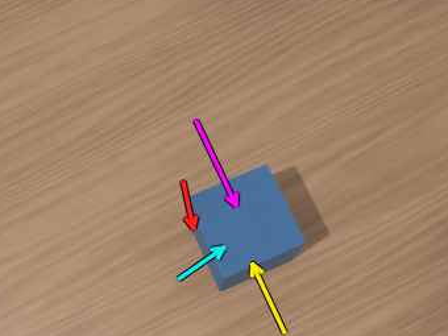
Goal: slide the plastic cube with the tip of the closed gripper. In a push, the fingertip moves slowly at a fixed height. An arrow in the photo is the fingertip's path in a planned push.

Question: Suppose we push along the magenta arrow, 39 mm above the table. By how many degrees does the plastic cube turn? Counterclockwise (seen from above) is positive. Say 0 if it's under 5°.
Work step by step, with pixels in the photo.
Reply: The push goes from (196, 121) to (236, 205).
In the photo, it goes mostly down.
The center of mass is at (242, 231). Projected to the push's height, it's at (244, 223).
The push's line passes through the center of mass.
Pushing down, through the center of mass, slides it with almost no turn.
Answer: 0
